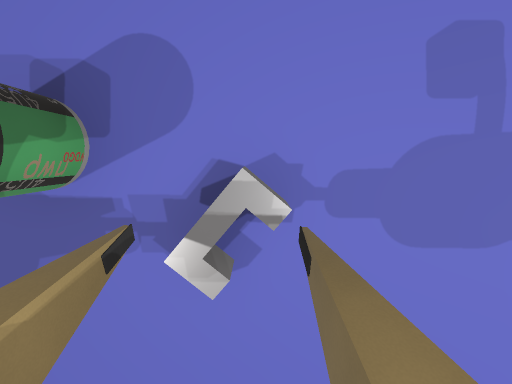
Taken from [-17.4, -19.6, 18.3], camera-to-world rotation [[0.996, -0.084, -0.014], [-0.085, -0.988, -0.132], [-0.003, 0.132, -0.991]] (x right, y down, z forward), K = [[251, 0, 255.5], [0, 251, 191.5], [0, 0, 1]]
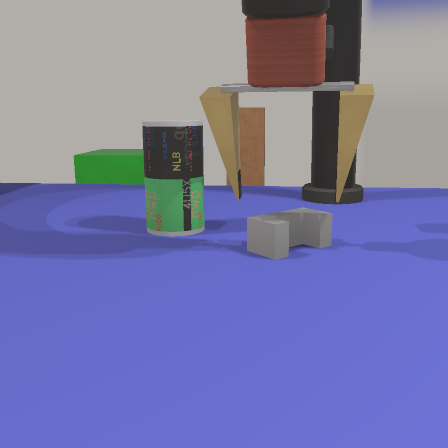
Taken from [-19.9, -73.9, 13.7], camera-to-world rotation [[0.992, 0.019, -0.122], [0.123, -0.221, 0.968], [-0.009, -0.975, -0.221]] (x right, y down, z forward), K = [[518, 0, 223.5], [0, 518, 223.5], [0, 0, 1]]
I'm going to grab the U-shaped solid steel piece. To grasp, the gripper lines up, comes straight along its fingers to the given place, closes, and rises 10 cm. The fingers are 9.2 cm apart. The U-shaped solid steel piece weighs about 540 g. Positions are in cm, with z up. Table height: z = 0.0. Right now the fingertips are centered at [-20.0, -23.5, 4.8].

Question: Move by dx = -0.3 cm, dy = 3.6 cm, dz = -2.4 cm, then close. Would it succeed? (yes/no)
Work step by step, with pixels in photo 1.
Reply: Open fingertips: [139, 165] and [284, 167]
Their height above the table: 2.4 cm
Way in: clear.
The fingers overlap it by 1.1 cm from their tips.
They meet a corner or a slope.
That's too steep for friction to hold.
Answer: no

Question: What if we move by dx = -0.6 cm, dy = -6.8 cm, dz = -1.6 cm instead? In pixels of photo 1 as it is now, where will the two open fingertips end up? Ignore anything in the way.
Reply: [151, 326] and [292, 328]

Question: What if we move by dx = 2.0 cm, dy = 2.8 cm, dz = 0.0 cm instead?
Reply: [162, 179] and [333, 181]
